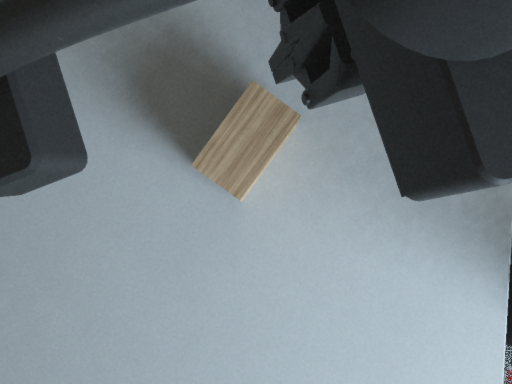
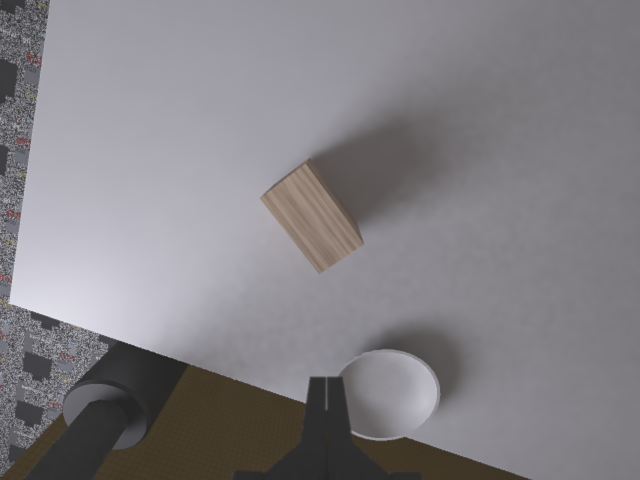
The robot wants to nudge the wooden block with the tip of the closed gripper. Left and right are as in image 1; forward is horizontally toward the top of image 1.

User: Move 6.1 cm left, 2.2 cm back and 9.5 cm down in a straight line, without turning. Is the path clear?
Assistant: Yes.
